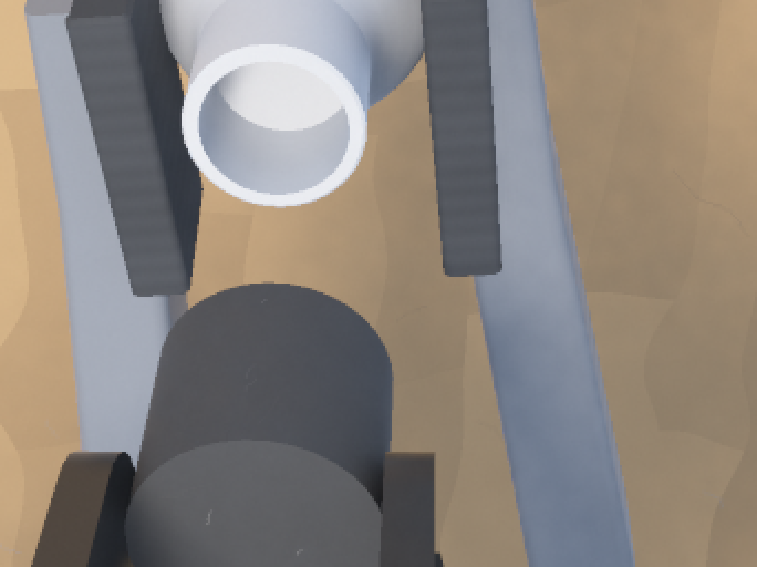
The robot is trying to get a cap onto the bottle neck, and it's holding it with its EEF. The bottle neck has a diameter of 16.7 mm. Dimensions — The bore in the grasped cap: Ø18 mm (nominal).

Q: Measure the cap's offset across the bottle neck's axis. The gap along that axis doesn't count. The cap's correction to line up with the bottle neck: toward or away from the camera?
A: Toward

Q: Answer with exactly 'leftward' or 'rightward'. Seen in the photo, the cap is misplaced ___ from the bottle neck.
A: rightward

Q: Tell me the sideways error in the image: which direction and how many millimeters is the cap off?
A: Right, 3.2 mm
